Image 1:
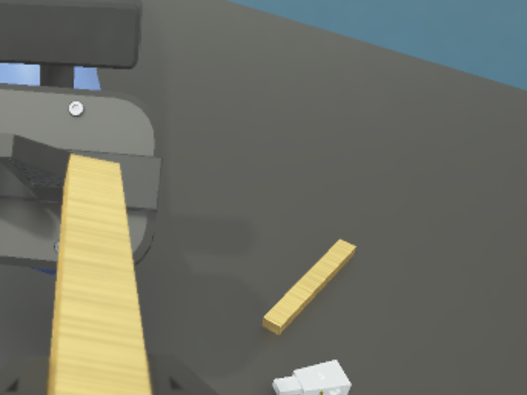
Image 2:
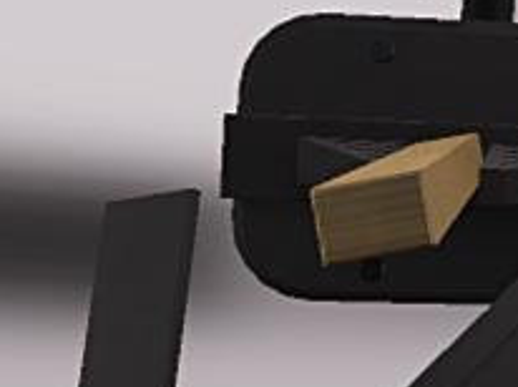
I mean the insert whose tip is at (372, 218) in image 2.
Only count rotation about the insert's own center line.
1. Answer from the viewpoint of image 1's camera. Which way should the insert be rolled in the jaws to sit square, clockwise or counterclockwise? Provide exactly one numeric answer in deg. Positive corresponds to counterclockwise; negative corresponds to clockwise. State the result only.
13
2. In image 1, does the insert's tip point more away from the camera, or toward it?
away
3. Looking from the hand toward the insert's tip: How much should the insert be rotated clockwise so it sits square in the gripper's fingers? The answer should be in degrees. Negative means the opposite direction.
-13
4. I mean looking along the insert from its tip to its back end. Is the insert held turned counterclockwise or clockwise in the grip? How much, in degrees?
13° counterclockwise
